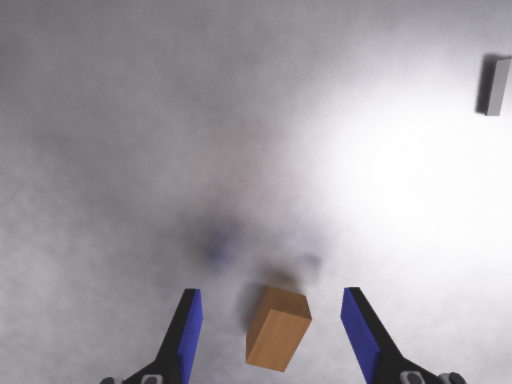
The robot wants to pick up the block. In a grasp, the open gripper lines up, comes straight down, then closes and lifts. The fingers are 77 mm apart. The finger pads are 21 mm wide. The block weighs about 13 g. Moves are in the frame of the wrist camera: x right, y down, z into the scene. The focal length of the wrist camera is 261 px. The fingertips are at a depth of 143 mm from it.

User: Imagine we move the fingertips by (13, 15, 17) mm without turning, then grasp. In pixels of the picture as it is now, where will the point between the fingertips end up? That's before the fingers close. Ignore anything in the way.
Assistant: (291, 315)

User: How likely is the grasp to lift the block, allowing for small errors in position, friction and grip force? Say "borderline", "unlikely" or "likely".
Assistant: likely

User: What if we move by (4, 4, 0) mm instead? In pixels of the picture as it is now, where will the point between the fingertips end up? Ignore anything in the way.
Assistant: (279, 310)
